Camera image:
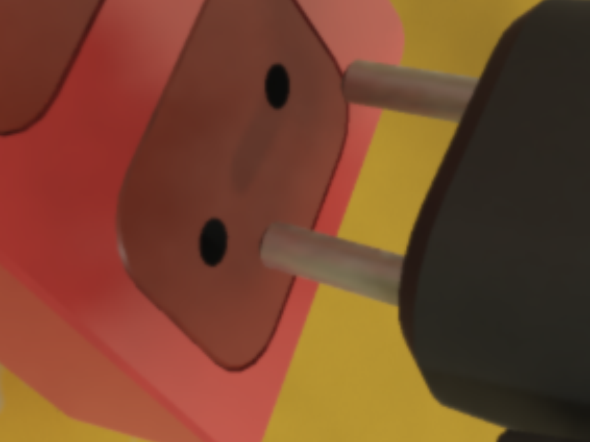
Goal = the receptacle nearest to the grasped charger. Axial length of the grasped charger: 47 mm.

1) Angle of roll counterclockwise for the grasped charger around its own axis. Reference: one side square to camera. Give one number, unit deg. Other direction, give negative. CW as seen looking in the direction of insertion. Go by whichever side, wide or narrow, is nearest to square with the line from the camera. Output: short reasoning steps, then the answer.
Across its tip, its midline runs from (258, 261) to (357, 63)
Square to the camera, that would run from (279, 275) to (339, 41)
So it's rolled about 27° clockwise
=> -27

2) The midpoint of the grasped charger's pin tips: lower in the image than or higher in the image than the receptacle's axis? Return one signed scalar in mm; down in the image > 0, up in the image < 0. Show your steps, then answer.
Tip at (309, 159), receptacle at (246, 161)
Gap along the axis ≈ 6.8 mm
Pushed straight in, it lands at (247, 157)
Its miss has a component of 4.7 px up in the image
Scale that way ≈ 9.89 px/mm
Offset = 4.7 / 9.89 = 0.5 mm
=> -0.5

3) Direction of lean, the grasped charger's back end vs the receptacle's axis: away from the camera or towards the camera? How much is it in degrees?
away, 6°

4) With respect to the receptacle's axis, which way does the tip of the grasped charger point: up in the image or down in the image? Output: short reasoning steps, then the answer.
Tip at (309, 159)
20 mm back along its center line: (536, 210)
If it were straight, that would be at (534, 167)
The difference has a component of 43.6 px down in the image
At about 12.08 px/mm, that's 43.6 / 12.08 = 3.6 mm
Its back end leans asin(3.6 / 20) = 10° that way, so its tip points up in the image
=> up
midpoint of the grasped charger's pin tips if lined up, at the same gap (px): (308, 164)
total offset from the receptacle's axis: 0.5 mm
